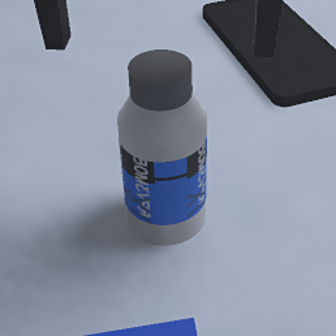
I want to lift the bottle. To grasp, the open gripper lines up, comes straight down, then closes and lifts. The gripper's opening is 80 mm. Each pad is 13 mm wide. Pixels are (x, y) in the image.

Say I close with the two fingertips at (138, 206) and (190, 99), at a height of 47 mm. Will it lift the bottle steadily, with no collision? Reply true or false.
true
